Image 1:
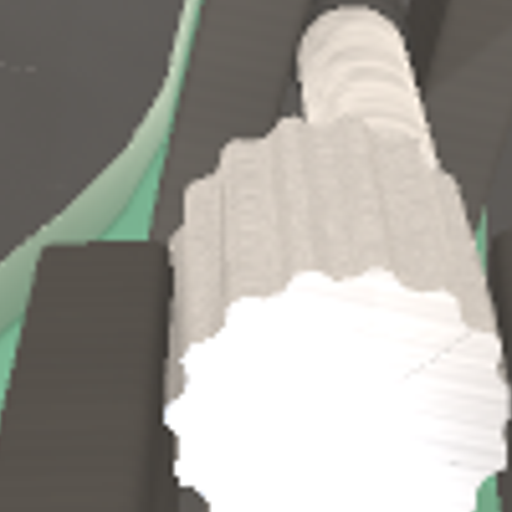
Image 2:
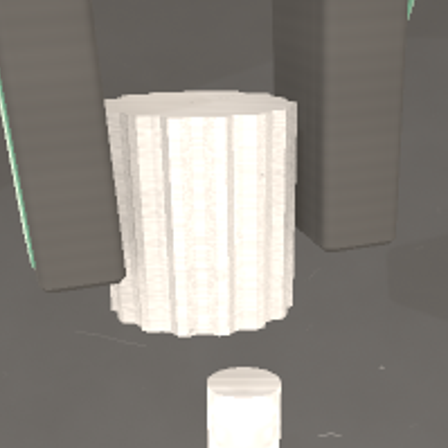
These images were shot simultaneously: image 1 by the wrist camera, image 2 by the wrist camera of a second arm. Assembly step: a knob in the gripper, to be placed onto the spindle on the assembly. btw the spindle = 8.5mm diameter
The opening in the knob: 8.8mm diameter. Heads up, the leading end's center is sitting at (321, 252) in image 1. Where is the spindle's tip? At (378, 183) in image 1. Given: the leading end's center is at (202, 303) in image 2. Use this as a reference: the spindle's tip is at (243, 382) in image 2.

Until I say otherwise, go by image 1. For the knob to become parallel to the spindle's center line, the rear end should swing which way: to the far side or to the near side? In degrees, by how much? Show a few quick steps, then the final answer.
If it were straight, the knob would be seen about 28° from end-on
It's seen about 28° from end-on
Its rear end leans 28 - 28 = 0°
=> 0 degrees
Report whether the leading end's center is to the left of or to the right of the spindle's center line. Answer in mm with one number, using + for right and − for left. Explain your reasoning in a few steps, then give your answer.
Leading end at (321, 252), spindle at (378, 183)
Gap along the axis ≈ 9.8 mm
Pushed straight on, it lands at (312, 185)
Its miss has a component of 65.8 px left
Scale that way ≈ 14.57 px/mm
Offset = 65.8 / 14.57 = 4.5 mm
=> -4.5
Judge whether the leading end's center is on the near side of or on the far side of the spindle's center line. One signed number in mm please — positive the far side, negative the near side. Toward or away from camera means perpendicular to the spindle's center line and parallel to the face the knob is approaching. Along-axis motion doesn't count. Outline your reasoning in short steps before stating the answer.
Image 1: leading end at (321, 252), spindle at (378, 183)
Image 2: leading end at (202, 303), spindle at (243, 382)
Let g be the gap along the axis, d the offset away from image 1's camera, and s the offset to the right in image 1
s ≈ -4.5 mm
In image 1 it looks 3.5 mm out along the axis: 0.44 g + 0.9 d + 0.03 s = 3.5
In image 2 it looks 8.5 mm out along the axis: 0.91 g - 0.38 d + 0.17 s = 8.5
Solving: g = 9.9 mm, d = -0.8 mm
=> -0.8
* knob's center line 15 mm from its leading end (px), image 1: (337, 375)
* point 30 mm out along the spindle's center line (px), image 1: (429, 421)
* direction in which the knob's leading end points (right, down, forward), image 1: [-0.08, -0.45, 0.89]
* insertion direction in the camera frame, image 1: [-0.08, -0.44, 0.89]
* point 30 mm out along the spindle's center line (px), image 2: (243, 99)
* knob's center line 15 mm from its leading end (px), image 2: (197, 157)
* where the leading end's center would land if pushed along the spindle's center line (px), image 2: (204, 386)
